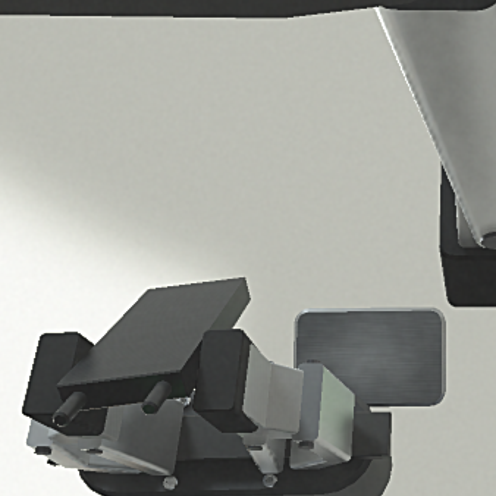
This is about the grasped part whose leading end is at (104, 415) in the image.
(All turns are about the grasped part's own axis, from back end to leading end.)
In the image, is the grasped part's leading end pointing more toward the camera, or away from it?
Toward
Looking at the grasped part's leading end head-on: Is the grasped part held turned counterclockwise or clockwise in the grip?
Counterclockwise
